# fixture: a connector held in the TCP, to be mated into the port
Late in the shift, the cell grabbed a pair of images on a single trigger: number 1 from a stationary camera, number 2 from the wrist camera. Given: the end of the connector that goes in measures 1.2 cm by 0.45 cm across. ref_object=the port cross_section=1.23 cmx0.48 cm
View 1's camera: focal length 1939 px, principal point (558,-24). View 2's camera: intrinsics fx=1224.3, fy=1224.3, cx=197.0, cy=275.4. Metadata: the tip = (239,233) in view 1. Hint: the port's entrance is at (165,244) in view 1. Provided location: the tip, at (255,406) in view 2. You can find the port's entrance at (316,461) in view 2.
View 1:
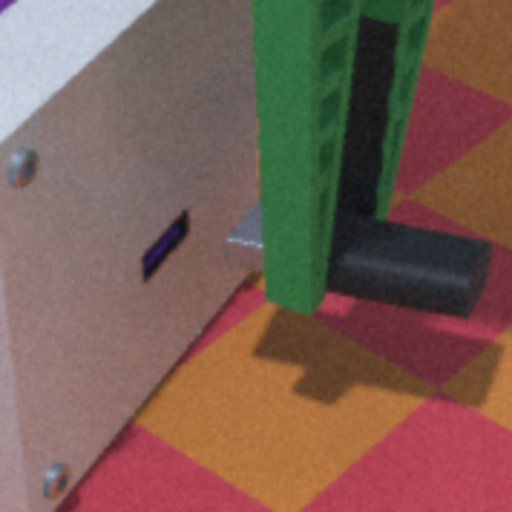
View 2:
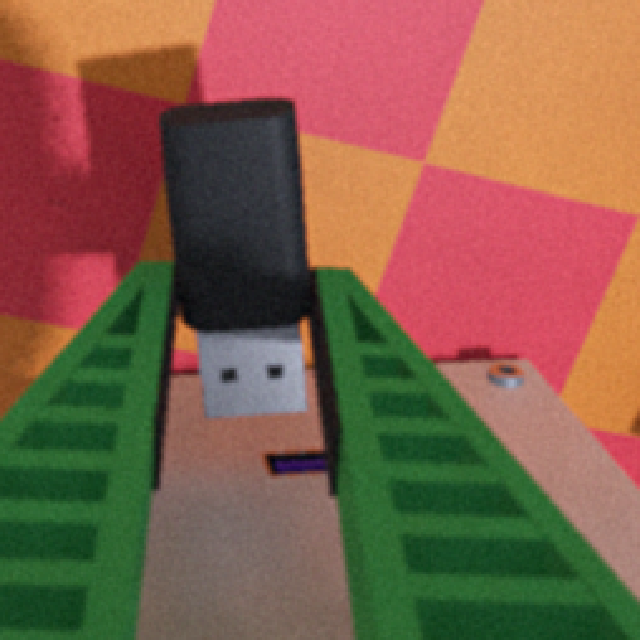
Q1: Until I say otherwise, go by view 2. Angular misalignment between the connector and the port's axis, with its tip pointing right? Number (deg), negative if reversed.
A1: 8

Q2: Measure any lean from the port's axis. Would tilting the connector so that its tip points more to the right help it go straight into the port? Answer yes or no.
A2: no

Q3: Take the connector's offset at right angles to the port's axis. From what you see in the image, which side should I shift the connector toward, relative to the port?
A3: The right

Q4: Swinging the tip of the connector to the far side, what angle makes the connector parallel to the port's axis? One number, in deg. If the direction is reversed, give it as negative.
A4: -2

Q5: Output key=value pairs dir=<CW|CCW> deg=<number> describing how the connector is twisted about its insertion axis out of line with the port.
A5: dir=CW deg=11

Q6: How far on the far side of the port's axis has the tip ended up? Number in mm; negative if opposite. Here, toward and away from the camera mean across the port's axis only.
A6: -1.1
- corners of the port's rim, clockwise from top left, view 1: (186,207), (188,233), (144,283), (142,257)
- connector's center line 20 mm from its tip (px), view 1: (369,258)
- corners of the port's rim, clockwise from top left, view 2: (263,454), (360,448), (371,469), (271,475)
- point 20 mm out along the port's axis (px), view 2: (329,312)
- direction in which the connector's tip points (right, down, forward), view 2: [0.10, 0.90, 0.42]
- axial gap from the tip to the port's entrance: 7.7 mm
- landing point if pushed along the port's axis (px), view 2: (252,461)
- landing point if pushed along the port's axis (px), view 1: (193,219)

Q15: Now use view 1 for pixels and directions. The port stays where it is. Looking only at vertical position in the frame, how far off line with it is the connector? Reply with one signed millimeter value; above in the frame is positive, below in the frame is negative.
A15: +4.7 mm

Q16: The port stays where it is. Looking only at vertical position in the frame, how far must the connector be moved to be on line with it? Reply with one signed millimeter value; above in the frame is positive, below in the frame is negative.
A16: -4.7 mm
